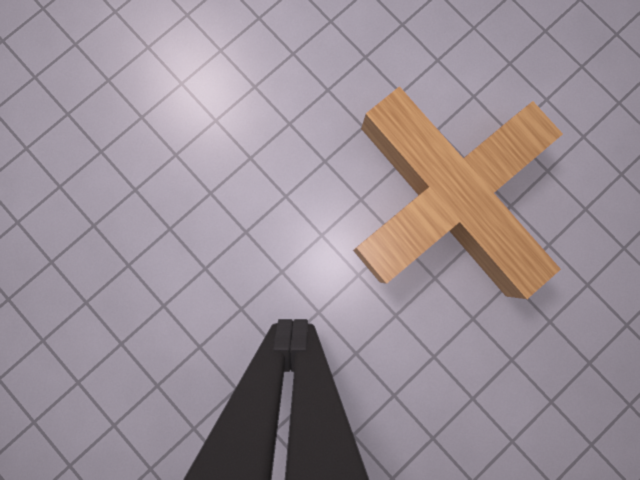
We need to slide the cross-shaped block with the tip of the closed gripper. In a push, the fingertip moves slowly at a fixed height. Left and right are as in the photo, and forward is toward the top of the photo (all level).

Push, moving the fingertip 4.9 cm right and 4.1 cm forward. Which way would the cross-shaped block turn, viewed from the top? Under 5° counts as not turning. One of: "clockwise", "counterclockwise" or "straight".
straight
